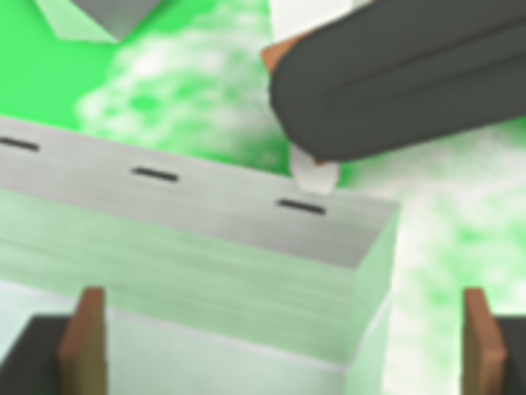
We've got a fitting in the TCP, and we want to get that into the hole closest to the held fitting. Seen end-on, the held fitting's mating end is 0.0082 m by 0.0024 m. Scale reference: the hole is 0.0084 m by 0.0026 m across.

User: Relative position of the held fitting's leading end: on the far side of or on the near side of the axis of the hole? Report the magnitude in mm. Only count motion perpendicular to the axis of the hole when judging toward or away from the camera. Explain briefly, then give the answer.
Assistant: Tip at (315, 190), hole at (301, 206)
Gap along the axis ≈ 0.3 mm
Pushed straight in, it lands at (315, 192)
Its miss has a component of 15.4 px to the far side
Scale that way ≈ 2.63 px/mm
Offset = 15.4 / 2.63 = 5.9 mm
Answer: 5.9 mm to the far side

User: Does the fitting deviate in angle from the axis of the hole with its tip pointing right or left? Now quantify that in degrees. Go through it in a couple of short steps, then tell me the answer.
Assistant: Tip at (315, 190)
20 mm back along its center line: (319, 72)
If it were straight, that would be at (327, 71)
The difference has a component of 8.1 px left
At about 6.56 px/mm, that's 8.1 / 6.56 = 1.2 mm
Its back end leans asin(1.2 / 20) = 3° that way, so its tip points right
Answer: 3 degrees right

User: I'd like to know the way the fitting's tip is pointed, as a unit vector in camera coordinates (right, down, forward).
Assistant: [-0.03, 0.92, 0.39]

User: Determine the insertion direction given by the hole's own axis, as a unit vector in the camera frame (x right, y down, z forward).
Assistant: [-0.09, 0.93, 0.35]

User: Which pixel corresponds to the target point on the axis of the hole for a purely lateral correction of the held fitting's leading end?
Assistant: (301, 204)
